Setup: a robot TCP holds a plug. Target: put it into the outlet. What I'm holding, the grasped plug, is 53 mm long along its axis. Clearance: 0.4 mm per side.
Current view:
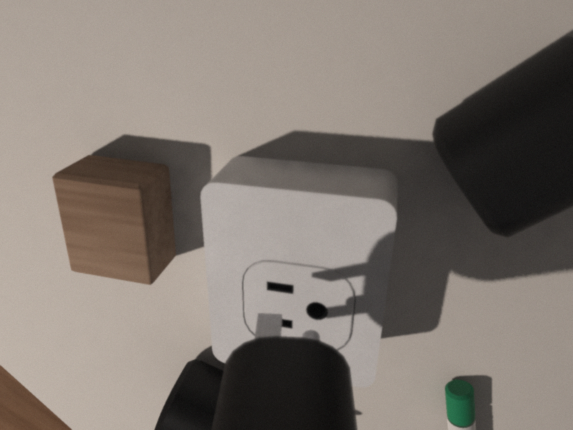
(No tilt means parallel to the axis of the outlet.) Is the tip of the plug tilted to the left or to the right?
The tip is tilted to the left.
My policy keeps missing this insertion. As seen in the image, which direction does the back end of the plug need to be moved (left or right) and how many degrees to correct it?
Left, 10 degrees
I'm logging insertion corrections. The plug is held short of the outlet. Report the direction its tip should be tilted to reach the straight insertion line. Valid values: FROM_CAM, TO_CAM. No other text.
TO_CAM
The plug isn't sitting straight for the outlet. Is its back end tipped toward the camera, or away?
Toward
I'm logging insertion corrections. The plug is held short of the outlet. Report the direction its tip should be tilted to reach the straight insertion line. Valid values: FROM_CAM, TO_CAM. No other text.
TO_CAM
